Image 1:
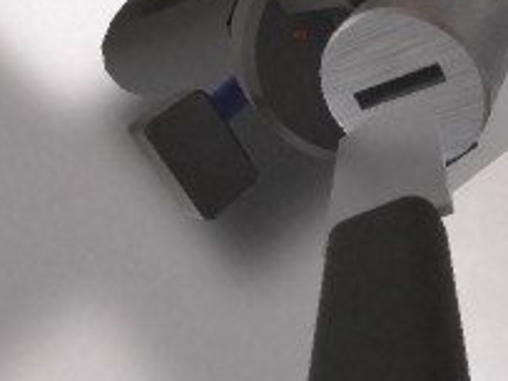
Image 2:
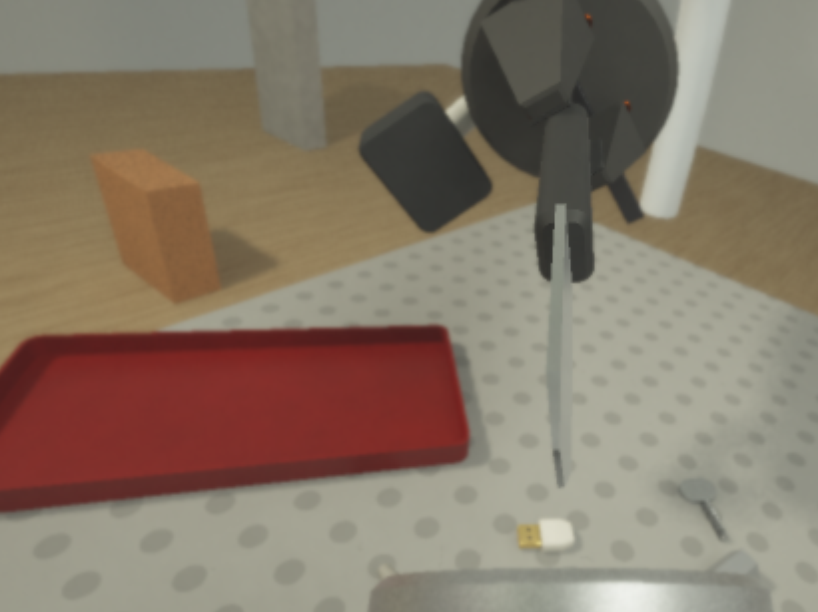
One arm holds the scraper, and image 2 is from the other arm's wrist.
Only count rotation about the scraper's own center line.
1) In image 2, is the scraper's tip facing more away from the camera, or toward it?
Toward
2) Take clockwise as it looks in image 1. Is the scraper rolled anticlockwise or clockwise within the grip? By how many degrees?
Anticlockwise, 24 deg
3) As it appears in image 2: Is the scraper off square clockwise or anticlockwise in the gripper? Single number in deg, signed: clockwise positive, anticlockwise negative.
24
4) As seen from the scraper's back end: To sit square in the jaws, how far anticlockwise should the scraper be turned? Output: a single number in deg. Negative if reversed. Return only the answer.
-24
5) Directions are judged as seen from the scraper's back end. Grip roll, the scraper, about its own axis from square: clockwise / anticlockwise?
Anticlockwise
